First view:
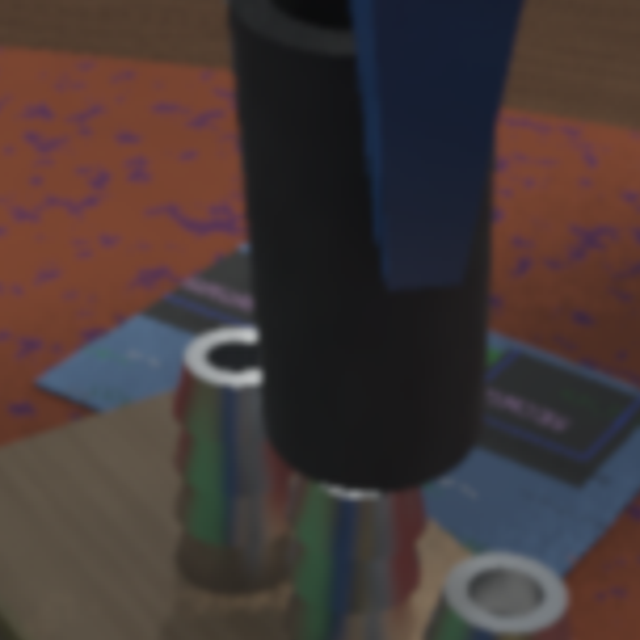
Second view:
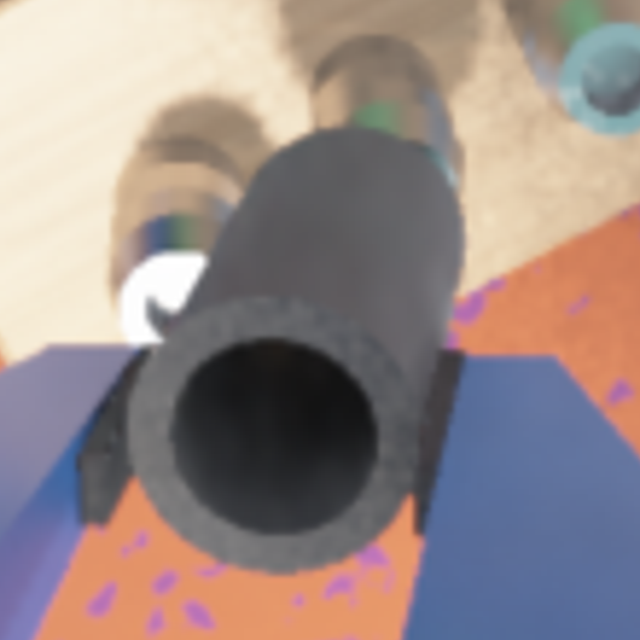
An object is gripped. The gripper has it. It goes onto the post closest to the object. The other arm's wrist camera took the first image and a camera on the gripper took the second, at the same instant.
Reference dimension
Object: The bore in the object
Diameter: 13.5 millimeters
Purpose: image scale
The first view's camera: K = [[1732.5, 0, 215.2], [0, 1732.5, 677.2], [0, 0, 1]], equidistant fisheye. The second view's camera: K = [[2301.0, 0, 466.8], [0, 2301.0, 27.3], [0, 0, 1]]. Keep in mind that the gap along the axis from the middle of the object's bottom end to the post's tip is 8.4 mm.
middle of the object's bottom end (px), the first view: [373, 414]
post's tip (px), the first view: [360, 463]
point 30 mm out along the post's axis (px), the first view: [376, 162]
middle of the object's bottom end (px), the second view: [352, 236]
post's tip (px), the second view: [399, 195]
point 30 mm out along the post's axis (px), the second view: [435, 344]
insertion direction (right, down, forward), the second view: [-0.12, -0.29, 0.95]
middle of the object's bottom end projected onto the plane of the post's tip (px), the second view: [345, 198]
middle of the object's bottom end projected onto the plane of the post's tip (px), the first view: [368, 493]
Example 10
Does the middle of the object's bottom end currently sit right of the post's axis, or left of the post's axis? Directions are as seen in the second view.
left
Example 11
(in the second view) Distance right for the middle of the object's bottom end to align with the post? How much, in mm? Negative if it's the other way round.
+5
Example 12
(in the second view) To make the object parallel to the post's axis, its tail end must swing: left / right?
right
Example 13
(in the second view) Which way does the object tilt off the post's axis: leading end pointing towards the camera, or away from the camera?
away
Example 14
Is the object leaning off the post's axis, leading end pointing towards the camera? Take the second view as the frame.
no
